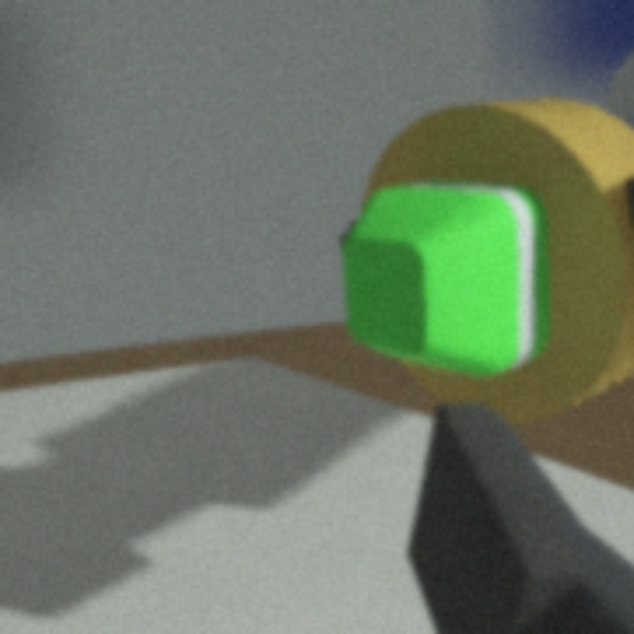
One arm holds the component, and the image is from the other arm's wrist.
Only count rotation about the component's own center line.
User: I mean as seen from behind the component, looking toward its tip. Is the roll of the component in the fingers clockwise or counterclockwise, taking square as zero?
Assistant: Counterclockwise

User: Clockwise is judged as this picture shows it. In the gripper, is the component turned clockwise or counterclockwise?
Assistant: Clockwise
